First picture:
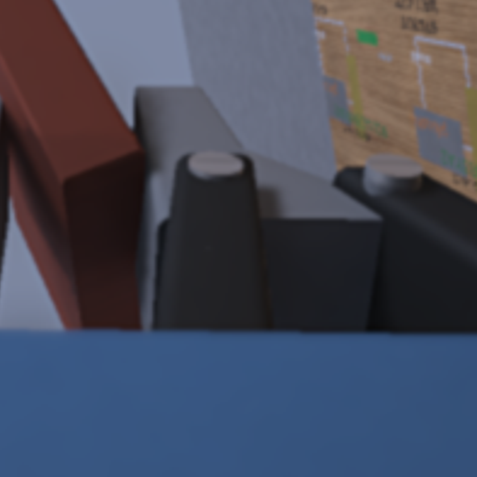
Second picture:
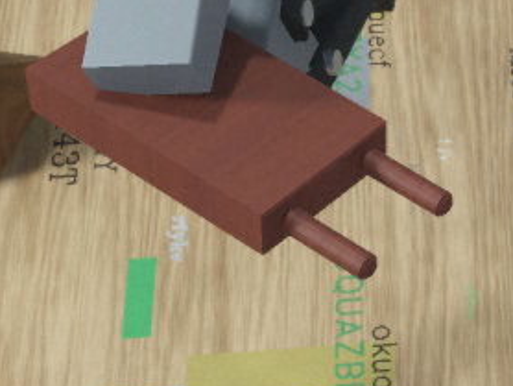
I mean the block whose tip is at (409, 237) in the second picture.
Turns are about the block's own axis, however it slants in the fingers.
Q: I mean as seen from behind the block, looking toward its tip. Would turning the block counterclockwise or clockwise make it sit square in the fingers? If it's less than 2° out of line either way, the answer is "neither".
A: Clockwise
